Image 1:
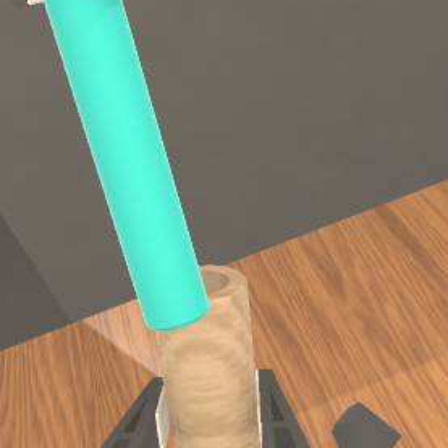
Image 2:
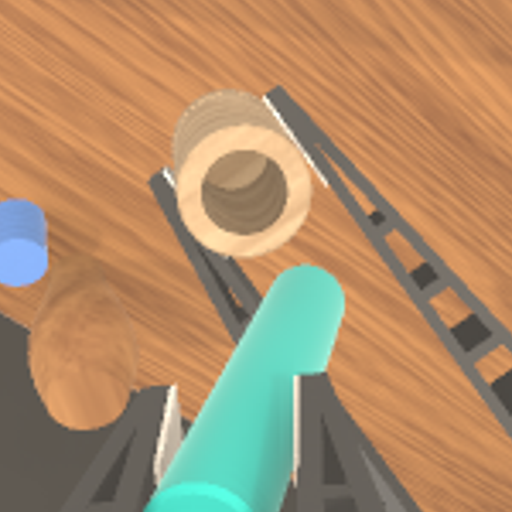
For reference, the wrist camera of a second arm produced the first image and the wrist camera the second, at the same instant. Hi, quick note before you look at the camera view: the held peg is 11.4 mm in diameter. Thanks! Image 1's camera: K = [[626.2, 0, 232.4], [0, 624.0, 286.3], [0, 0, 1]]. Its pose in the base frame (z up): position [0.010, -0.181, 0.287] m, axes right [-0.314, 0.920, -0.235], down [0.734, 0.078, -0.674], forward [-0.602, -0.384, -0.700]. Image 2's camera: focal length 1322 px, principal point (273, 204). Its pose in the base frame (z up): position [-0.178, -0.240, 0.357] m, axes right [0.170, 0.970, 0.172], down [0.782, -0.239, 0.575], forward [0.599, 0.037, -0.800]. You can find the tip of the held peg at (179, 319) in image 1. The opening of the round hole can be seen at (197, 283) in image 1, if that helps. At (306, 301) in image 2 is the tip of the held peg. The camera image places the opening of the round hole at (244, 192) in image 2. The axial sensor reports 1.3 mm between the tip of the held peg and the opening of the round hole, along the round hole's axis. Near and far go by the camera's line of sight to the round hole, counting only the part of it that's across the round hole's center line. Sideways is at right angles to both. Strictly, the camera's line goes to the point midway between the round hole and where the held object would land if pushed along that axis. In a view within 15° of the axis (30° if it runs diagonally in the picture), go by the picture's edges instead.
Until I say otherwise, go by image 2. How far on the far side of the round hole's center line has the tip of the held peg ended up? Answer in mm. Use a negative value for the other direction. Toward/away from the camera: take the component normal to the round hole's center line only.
18.5
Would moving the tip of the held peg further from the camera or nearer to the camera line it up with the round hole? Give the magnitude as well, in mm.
nearer, 18.5 mm
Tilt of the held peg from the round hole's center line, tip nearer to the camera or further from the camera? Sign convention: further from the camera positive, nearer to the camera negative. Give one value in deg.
6
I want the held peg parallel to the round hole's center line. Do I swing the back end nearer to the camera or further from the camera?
further
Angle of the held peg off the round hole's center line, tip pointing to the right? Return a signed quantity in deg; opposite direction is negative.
12
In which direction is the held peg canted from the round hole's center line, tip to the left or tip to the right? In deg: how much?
right, 12 degrees
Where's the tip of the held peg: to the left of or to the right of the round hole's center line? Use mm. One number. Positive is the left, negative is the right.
-2.9
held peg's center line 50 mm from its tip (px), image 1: (89, 20)
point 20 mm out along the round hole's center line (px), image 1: (185, 186)
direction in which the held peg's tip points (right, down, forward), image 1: [0.26, 0.94, 0.24]
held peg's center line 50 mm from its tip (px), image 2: (255, 417)
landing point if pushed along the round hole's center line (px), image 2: (305, 299)
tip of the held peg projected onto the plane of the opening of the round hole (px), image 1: (180, 326)
